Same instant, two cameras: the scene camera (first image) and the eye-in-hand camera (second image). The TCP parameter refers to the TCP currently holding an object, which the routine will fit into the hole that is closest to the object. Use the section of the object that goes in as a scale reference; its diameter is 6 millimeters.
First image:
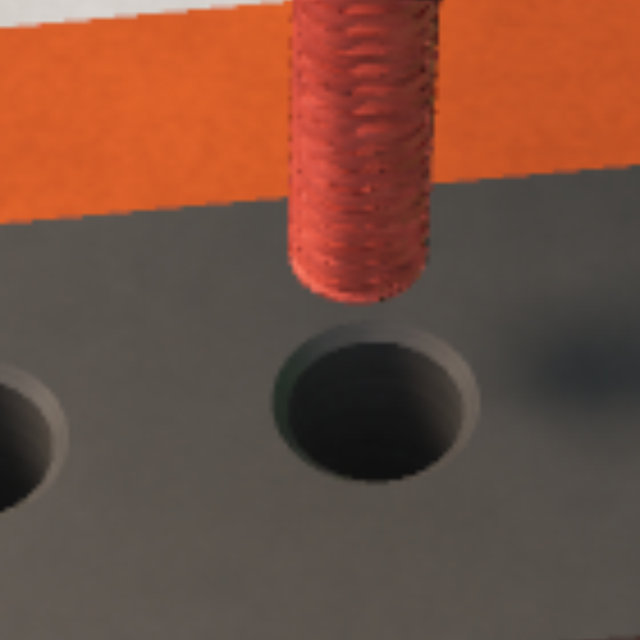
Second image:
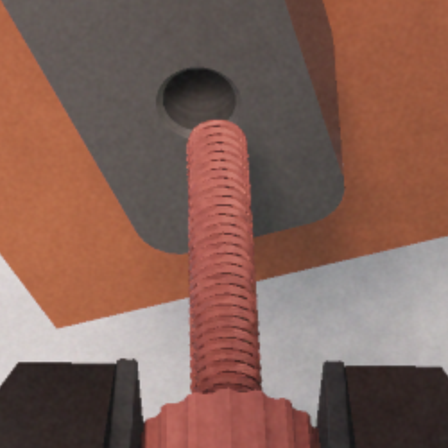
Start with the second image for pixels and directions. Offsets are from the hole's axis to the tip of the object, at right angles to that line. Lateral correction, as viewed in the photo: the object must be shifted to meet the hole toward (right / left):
Left

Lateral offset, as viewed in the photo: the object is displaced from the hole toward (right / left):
Right

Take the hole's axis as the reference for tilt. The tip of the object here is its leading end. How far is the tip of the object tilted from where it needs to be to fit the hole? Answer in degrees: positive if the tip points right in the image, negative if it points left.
-2°

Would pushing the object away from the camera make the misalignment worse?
No
